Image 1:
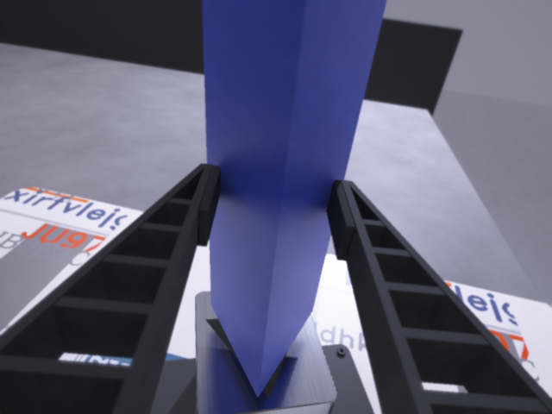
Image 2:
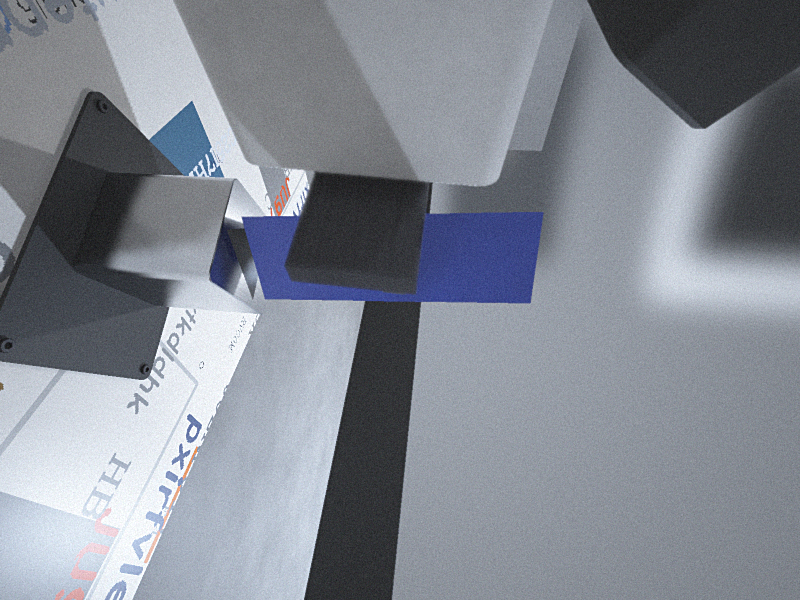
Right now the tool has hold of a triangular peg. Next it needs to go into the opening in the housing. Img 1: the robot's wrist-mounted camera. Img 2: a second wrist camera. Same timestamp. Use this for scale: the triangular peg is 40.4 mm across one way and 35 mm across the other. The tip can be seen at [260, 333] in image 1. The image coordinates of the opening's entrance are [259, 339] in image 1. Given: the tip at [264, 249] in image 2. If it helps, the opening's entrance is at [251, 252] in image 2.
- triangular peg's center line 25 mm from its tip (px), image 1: [265, 290]
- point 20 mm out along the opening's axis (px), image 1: [264, 305]
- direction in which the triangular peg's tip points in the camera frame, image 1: [-0.09, 0.79, 0.61]
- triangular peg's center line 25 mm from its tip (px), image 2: [315, 249]
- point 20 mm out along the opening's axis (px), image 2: [291, 255]
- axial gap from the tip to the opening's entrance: 8.1 mm
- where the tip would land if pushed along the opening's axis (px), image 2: [248, 248]
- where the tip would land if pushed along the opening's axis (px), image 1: [258, 347]
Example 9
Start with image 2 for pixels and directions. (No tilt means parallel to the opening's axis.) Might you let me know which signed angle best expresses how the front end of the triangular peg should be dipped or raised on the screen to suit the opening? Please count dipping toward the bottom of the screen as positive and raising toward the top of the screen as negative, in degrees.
-4°
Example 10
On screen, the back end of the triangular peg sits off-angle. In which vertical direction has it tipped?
Up
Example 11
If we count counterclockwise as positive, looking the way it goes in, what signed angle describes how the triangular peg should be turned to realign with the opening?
11°
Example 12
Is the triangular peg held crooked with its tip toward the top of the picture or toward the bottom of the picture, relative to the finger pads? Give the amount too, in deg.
down, 3 deg
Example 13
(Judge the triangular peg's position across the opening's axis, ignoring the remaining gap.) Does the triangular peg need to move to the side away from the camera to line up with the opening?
Yes
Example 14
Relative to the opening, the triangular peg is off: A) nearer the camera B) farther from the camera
A
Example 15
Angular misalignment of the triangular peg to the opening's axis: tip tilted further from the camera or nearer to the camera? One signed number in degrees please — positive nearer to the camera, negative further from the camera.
-3
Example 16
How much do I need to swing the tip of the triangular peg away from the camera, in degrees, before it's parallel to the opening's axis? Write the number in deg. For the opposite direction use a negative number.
-3
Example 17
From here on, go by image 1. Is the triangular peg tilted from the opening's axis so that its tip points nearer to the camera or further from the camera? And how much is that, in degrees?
further, 4 deg
